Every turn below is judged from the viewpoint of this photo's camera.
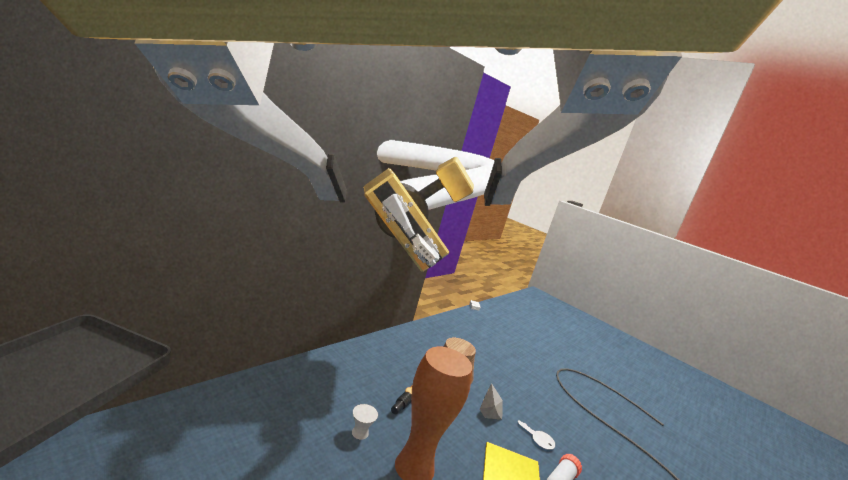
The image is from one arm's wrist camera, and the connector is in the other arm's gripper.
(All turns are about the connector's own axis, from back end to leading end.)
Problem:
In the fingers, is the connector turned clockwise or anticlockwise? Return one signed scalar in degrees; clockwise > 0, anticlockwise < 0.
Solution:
-6
